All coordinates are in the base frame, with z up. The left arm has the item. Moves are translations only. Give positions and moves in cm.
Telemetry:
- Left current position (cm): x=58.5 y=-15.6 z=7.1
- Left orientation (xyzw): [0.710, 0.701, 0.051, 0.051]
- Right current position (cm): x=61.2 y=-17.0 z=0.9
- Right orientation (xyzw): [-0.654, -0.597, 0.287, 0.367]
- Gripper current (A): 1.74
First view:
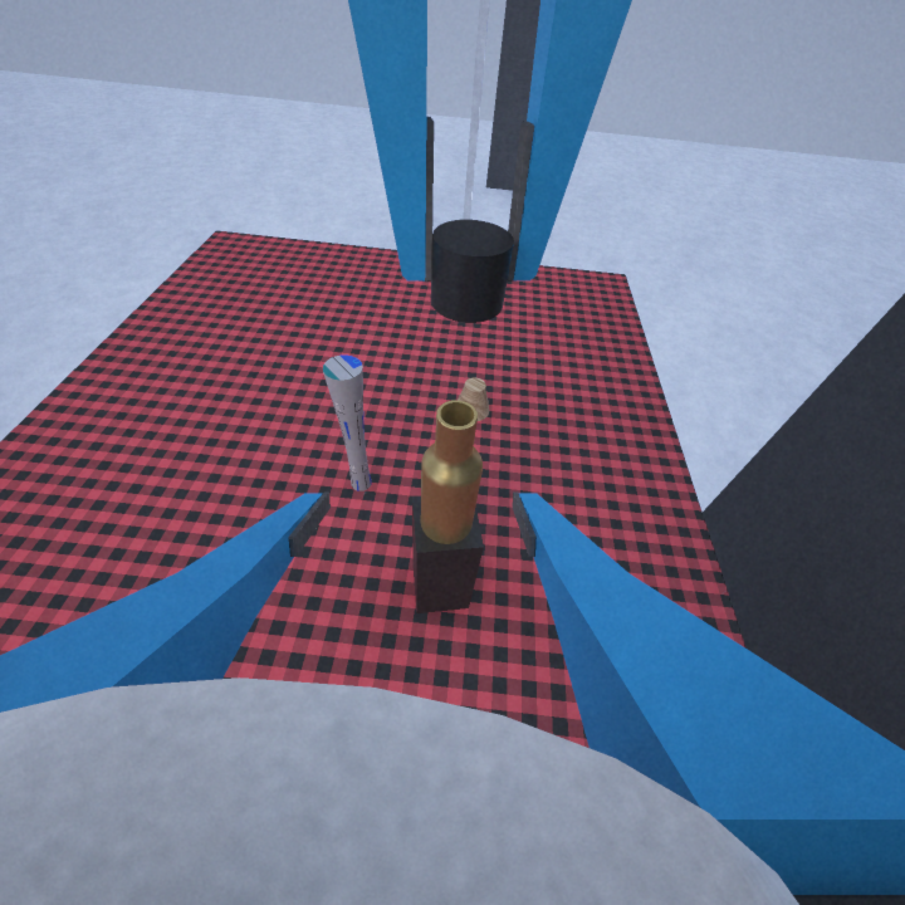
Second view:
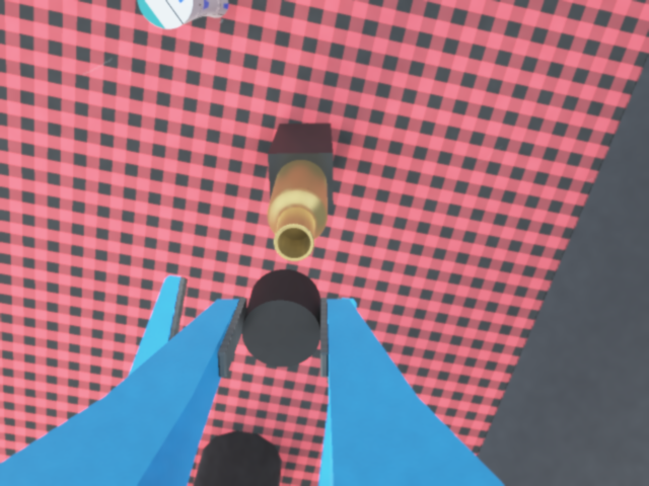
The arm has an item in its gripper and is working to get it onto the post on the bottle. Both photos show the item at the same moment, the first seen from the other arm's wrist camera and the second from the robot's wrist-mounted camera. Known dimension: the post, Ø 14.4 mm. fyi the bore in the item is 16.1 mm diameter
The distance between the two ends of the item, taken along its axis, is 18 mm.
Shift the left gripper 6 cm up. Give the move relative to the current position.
x=0.0 y=0.0 z=6.0
